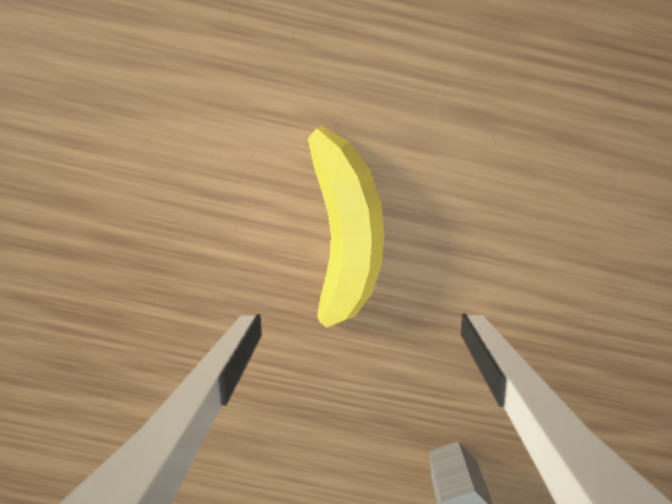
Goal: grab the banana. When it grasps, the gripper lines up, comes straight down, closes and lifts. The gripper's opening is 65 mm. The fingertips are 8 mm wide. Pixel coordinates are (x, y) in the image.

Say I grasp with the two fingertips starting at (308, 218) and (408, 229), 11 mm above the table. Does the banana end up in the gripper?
Yes
